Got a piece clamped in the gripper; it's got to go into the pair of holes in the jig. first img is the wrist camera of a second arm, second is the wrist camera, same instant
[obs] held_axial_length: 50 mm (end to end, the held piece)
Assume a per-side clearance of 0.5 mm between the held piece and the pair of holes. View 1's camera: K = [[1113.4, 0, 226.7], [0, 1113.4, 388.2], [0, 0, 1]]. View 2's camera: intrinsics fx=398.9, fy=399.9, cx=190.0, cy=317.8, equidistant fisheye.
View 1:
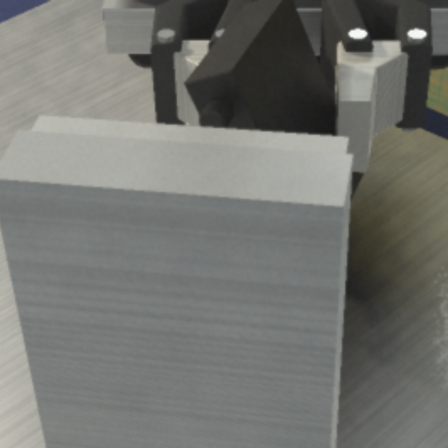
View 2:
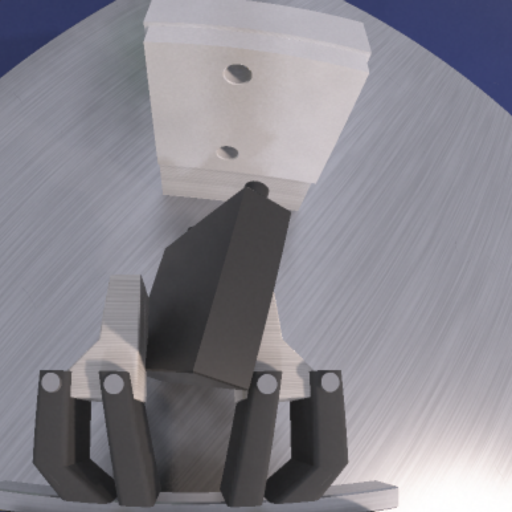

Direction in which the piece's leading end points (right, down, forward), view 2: [0.28, -0.93, 0.23]
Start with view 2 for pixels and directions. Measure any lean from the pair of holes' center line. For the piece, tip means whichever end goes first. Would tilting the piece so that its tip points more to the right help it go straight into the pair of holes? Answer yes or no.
no
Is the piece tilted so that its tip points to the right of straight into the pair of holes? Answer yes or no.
yes
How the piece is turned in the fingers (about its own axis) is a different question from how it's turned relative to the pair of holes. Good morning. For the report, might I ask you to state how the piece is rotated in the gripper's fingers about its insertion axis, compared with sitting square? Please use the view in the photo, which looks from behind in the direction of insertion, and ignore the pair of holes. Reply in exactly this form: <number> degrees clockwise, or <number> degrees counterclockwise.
24 degrees clockwise
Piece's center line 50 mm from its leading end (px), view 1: (306, 91)
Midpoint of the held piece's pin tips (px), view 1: (244, 194)
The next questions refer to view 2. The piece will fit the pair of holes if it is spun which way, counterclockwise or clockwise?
counterclockwise
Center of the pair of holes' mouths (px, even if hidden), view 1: (220, 247)
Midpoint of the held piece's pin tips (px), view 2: (223, 211)
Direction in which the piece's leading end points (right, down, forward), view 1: [-0.34, 0.66, -0.67]
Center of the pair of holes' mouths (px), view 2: (232, 118)
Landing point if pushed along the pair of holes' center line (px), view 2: (230, 133)
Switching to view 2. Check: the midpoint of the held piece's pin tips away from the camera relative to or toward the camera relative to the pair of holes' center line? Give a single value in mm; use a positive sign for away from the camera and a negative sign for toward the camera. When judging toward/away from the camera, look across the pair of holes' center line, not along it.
+7
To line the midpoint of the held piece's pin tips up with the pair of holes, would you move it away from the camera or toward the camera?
Toward
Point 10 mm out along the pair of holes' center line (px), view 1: (228, 219)
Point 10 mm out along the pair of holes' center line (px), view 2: (229, 141)
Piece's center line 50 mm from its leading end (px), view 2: (173, 378)
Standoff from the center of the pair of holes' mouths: 31 mm
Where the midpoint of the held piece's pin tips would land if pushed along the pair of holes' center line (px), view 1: (220, 275)
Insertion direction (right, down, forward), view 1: [-0.18, 0.69, -0.70]
